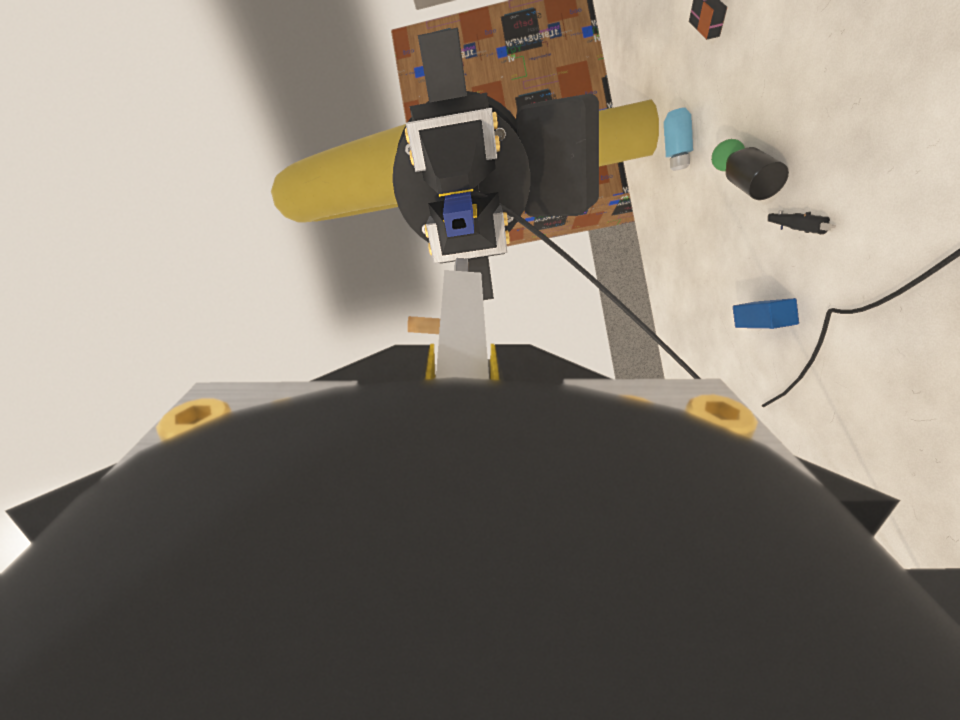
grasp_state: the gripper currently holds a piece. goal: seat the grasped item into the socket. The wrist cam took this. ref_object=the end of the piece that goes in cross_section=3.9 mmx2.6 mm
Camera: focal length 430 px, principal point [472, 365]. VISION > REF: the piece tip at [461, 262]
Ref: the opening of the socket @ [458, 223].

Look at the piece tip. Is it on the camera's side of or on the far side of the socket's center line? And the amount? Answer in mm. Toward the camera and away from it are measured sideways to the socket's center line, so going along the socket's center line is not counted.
far side, 0.4 mm
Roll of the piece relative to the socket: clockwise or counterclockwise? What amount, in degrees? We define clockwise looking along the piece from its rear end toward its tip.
clockwise, 14°
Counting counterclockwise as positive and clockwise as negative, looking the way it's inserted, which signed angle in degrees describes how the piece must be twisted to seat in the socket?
14°
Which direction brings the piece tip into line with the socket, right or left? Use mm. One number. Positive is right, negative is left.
-1.0
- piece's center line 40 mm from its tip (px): [461, 350]
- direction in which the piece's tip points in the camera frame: [-0.02, -0.61, 0.79]
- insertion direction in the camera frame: [-0.02, -0.61, 0.79]
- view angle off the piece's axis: 24°
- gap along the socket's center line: 28.1 mm
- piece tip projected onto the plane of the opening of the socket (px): [461, 225]
